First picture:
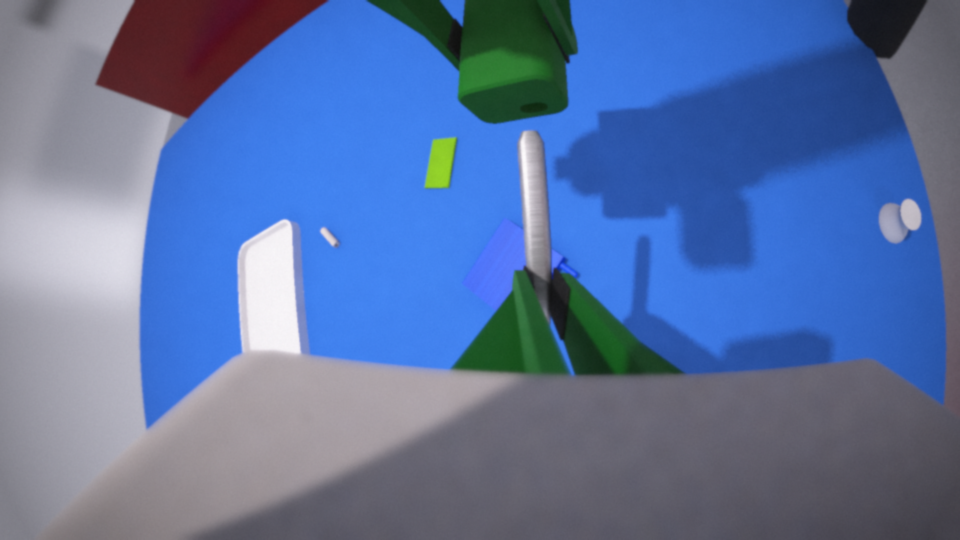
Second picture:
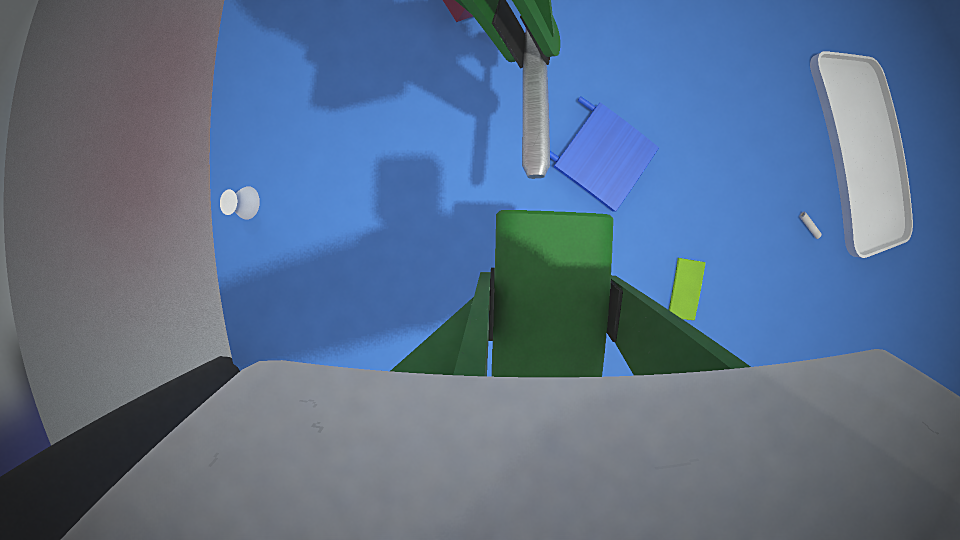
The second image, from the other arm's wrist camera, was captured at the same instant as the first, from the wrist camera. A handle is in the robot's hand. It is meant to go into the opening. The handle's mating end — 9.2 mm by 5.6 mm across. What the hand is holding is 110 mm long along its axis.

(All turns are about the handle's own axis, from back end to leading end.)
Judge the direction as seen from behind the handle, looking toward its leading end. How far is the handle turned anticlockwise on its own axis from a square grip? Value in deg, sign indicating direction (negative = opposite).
8
